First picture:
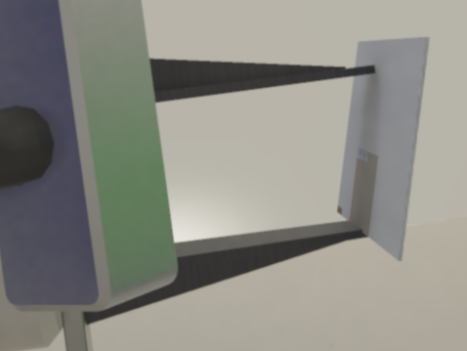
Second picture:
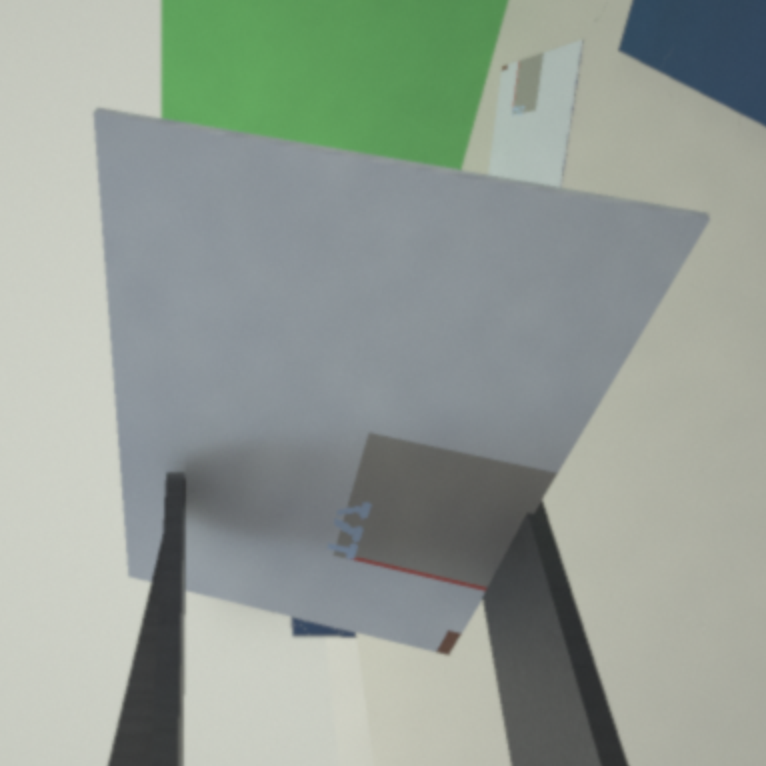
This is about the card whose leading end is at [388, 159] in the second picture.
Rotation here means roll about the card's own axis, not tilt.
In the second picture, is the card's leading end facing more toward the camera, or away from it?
Toward
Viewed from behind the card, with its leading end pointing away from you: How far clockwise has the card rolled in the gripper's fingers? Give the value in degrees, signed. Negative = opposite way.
-14
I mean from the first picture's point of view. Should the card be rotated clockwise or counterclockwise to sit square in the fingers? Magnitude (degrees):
14 degrees counterclockwise
